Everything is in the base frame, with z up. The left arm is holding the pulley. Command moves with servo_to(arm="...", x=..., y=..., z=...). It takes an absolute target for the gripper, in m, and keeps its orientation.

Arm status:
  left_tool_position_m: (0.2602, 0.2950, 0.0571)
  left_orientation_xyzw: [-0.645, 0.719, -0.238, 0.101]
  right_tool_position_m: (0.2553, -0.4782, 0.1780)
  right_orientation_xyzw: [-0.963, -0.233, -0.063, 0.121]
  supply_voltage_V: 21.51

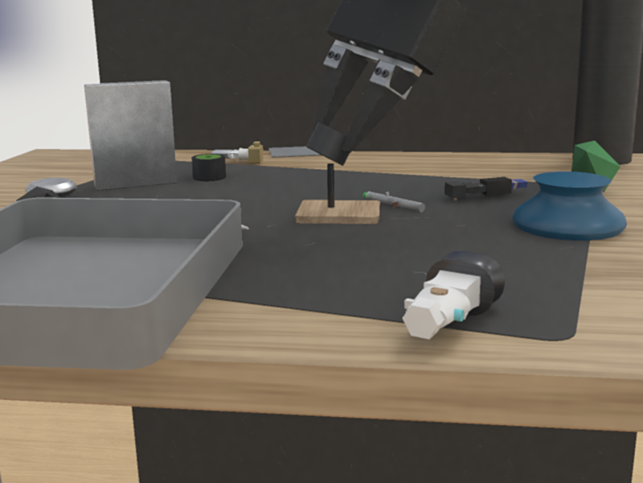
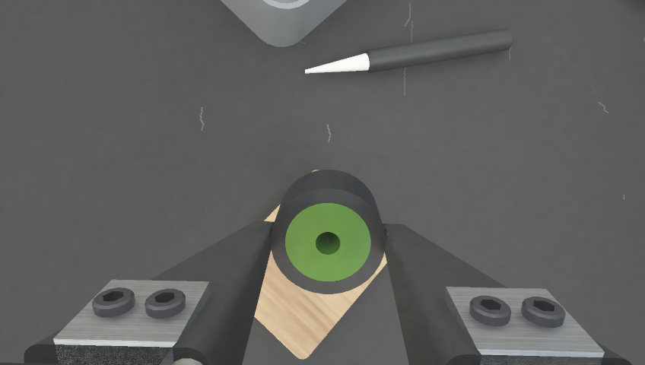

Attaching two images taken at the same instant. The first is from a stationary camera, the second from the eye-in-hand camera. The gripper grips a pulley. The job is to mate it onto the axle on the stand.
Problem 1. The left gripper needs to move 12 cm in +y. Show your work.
Now at (0.2602, 0.2950, 0.0571)
Move by (0.0000, 0.1200, 0.0000)
x: 0.2602 + 0.0000 = 0.2602
y: 0.2950 + 0.1200 = 0.4150
z: 0.0571 + 0.0000 = 0.0571
=> servo_to(arm="left", x=0.2602, y=0.4150, z=0.0571)
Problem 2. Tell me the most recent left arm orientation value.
[-0.645, 0.719, -0.238, 0.101]
